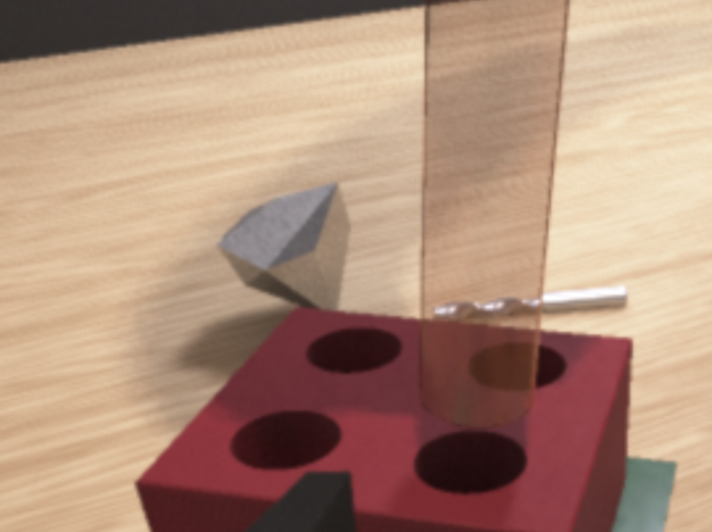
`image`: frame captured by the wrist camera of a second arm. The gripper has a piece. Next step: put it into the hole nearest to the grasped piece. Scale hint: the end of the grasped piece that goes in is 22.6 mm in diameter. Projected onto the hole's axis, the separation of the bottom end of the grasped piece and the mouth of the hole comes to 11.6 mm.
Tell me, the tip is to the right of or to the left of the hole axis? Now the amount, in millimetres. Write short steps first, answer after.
Tip at (475, 402), hole at (470, 460)
Gap along the axis ≈ 11.6 mm
Pushed straight in, it lands at (478, 451)
Its miss has a component of 8.8 px to the right
Scale that way ≈ 4.91 px/mm
Offset = 8.8 / 4.91 = 1.8 mm
Final answer: 1.8 mm right
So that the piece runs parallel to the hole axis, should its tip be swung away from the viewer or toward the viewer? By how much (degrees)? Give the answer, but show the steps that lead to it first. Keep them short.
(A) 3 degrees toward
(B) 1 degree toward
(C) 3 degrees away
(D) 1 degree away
If it were straight, the piece would be seen about 59° from end-on
It's seen about 62° from end-on
Its tail end leans 62 - 59 = 3° away from the viewer, so its tip points toward the viewer
Final answer: C
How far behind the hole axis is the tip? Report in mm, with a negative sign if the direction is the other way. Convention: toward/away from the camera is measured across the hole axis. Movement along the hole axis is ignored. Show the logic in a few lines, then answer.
Tip at (475, 402), hole at (470, 460)
Gap along the axis ≈ 11.6 mm
Pushed straight in, it lands at (478, 451)
Its miss has a component of 9.3 px away from the viewer
Scale that way ≈ 2.73 px/mm
Offset = 9.3 / 2.73 = 3.4 mm
Final answer: 3.4
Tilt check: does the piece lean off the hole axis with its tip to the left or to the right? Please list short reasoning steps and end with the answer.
Tip at (475, 402)
50 mm back along its center line: (490, 139)
If it were straight, that would be at (461, 143)
The difference has a component of 29.3 px to the right
At about 5.96 px/mm, that's 29.3 / 5.96 = 4.9 mm
Its tail end leans asin(4.9 / 50) = 6° that way, so its tip points to the left
Final answer: Left
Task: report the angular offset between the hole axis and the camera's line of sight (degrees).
56
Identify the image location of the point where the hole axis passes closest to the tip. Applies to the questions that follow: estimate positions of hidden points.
(467, 411)
